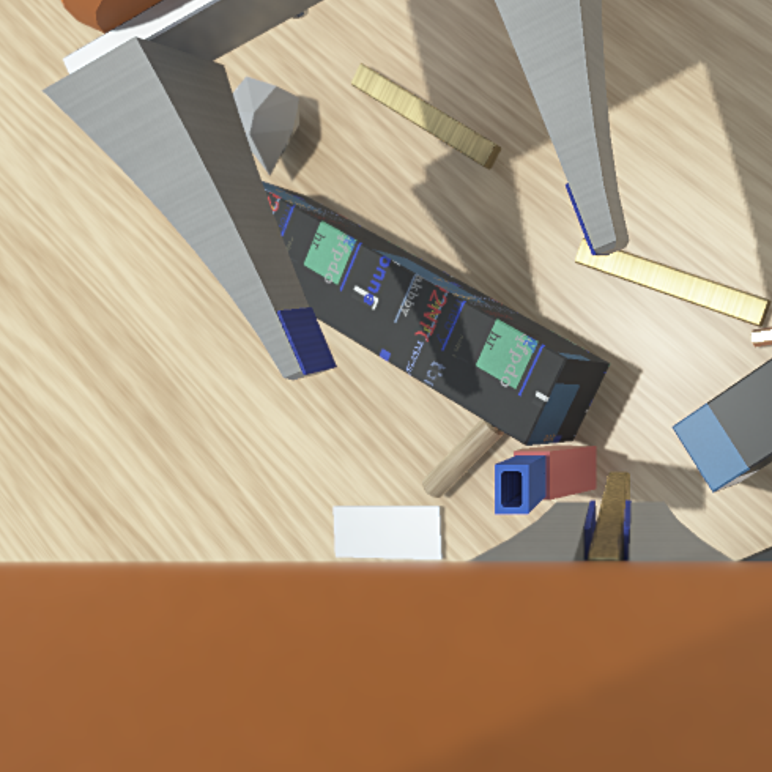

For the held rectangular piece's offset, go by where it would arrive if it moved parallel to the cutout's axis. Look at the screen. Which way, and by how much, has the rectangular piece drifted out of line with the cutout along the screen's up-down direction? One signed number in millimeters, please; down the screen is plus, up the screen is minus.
-1.9 mm

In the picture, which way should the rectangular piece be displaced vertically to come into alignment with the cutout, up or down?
Down

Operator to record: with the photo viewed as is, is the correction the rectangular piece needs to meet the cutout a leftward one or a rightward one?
Leftward

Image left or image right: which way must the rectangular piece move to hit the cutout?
Image left

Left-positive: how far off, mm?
-26.0 mm

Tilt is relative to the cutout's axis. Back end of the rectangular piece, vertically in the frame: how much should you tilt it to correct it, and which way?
6.1°, up
